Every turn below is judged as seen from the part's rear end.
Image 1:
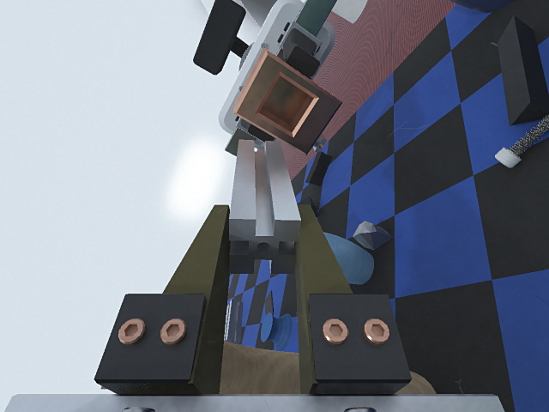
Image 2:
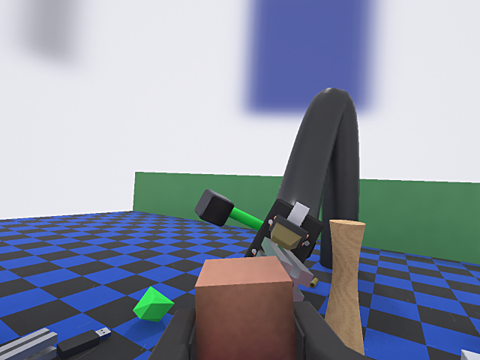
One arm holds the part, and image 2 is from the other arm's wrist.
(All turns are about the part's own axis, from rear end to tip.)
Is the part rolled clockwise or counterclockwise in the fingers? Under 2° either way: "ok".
Clockwise
